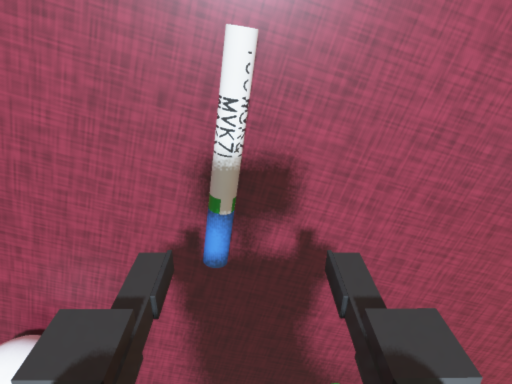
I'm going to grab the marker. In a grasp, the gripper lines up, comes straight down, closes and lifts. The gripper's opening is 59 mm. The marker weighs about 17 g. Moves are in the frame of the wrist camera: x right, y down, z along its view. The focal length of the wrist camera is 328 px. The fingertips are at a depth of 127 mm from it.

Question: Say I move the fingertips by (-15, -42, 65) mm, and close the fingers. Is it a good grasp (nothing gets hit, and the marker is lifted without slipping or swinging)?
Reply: Yes

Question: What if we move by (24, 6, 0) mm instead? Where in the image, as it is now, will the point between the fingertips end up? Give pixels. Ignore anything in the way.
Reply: (310, 275)

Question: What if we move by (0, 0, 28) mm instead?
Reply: (251, 247)

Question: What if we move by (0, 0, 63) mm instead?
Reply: (251, 237)

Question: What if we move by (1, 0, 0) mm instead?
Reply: (252, 259)

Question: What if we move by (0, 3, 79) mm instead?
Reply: (252, 238)

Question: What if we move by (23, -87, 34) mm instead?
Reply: (298, 69)

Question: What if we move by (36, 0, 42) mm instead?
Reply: (320, 243)

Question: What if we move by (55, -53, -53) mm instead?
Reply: (491, 75)
